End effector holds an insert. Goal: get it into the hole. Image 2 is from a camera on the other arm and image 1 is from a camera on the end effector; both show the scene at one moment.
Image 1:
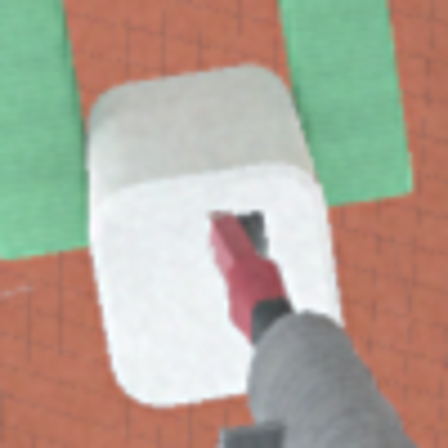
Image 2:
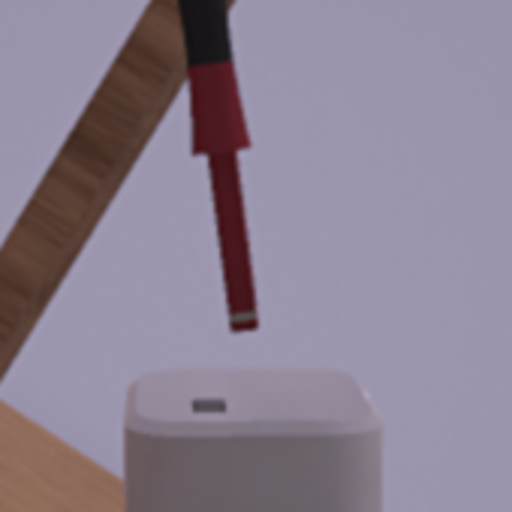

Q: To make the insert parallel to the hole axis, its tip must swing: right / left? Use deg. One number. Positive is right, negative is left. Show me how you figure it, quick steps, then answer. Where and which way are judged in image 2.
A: Tip at (245, 327)
20 mm back along its center line: (214, 90)
If it were straight, that would be at (245, 88)
The difference has a component of 31.7 px left
At about 12.15 px/mm, that's 31.7 / 12.15 = 2.6 mm
Its back end leans asin(2.6 / 20) = 7° that way, so its tip points right
Answer: -7

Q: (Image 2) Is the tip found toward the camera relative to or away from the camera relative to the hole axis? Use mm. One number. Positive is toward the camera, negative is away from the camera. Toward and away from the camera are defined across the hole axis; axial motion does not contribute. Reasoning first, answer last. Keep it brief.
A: Image 2: tip at (245, 327), hole at (208, 405)
Image 1: tip at (220, 231), hole at (251, 235)
Let g be the gap along the axis, d the offset away from image 2's camera, and s the offset to the right in image 2
s ≈ 3.2 mm
In image 2 it looks 6.6 mm out along the axis: 0.97 g + 0.23 d = 6.6
In image 1 it looks -1.0 mm out along the axis: 0.38 g + 0.92 d - 0.1 s = -1.0
Solving: g = 7.7 mm, d = -3.9 mm
Answer: 3.9

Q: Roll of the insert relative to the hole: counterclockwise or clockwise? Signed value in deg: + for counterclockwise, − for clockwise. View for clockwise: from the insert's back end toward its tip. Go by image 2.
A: -5
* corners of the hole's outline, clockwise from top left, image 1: (232, 214), (263, 209), (270, 256), (240, 261)
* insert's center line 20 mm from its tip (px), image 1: (267, 317)
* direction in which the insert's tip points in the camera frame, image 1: [-0.28, -0.32, 0.91]
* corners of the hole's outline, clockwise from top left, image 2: (191, 399), (224, 399), (226, 412), (192, 412)
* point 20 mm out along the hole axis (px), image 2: (208, 179)
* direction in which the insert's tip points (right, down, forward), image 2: [0.13, 0.98, 0.17]
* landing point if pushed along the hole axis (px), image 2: (245, 416)
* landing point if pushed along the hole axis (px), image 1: (214, 202)

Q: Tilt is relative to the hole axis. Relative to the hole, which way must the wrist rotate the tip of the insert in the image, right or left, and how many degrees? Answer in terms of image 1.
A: Right, 7 degrees
